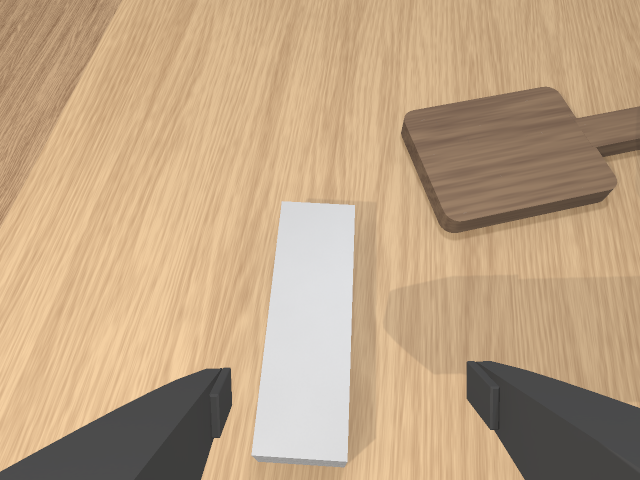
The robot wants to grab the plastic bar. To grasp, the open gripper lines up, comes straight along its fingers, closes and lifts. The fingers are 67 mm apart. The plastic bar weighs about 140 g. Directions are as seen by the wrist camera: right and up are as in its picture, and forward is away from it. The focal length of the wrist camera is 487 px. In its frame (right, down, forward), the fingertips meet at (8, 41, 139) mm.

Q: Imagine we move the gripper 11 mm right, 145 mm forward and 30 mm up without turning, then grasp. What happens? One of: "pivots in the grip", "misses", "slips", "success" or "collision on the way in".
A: collision on the way in
